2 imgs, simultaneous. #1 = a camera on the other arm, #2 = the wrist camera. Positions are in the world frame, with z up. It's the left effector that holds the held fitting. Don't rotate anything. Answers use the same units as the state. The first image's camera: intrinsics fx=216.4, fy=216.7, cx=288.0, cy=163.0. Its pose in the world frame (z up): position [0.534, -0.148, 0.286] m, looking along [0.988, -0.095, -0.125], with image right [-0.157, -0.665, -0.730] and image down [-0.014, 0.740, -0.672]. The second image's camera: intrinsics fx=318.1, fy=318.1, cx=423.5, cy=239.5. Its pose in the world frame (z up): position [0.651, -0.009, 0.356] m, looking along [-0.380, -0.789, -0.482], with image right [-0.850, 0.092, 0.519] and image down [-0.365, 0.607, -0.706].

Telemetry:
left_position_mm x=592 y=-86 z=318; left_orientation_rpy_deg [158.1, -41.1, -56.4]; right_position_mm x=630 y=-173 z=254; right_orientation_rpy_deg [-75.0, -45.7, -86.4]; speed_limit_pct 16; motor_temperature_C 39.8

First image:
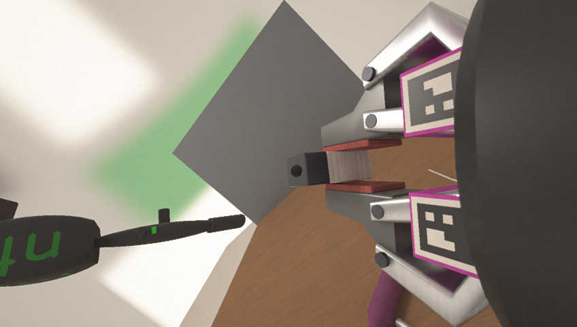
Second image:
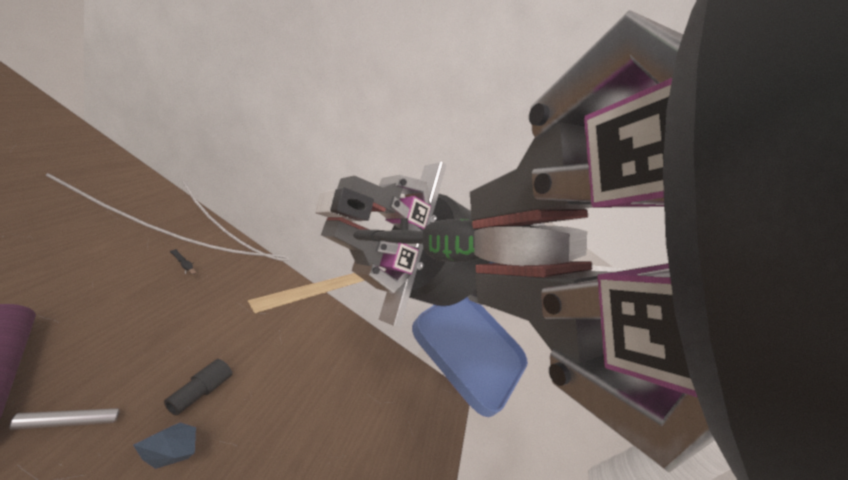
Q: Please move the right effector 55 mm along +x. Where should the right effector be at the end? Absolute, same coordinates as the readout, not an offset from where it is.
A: x=685 y=-173 z=254
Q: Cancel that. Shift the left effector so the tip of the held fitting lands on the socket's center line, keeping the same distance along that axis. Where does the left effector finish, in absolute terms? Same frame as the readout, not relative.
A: x=590 y=-99 z=330
